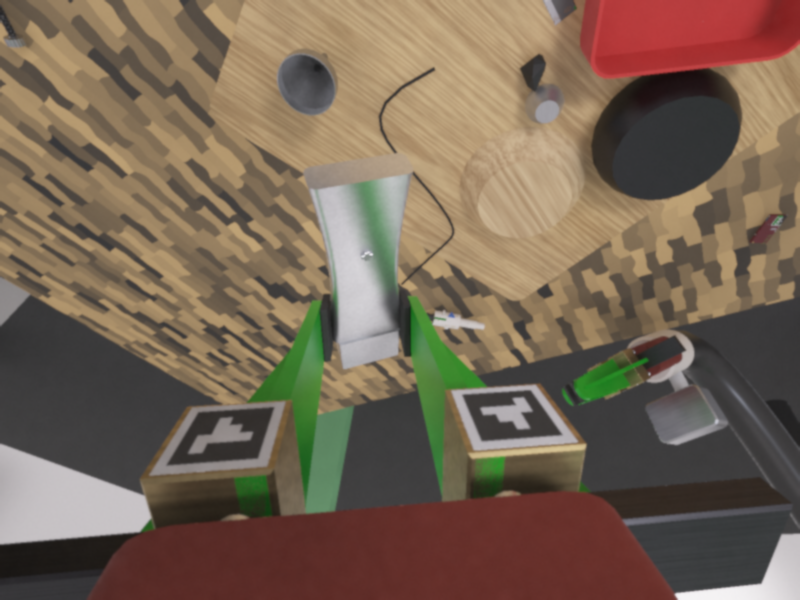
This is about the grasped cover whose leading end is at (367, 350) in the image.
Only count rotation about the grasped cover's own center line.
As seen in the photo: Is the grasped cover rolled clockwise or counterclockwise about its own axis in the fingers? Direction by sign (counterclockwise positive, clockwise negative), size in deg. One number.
13
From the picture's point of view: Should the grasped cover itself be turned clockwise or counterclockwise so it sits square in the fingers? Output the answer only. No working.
Clockwise
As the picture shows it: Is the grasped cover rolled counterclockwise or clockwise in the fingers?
Counterclockwise
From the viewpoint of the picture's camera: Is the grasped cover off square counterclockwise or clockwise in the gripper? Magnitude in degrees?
Counterclockwise, 13°
